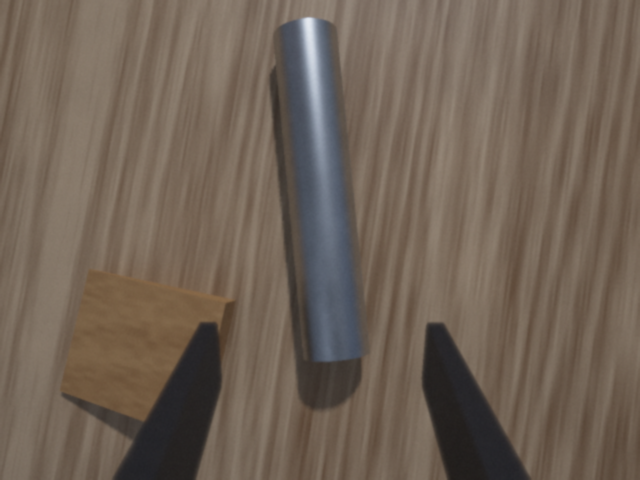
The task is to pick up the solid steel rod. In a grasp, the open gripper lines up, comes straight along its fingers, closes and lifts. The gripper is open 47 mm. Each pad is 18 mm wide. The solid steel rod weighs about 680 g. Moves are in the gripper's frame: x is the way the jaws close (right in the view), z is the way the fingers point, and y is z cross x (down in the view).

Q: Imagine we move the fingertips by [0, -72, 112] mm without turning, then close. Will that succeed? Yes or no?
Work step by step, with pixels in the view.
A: Open fingertips: [261, 25] and [384, 25]
Their height above the table: 44 mm
Way in: clear.
Between the pads: nothing. They close 13 mm short of it.
Answer: No
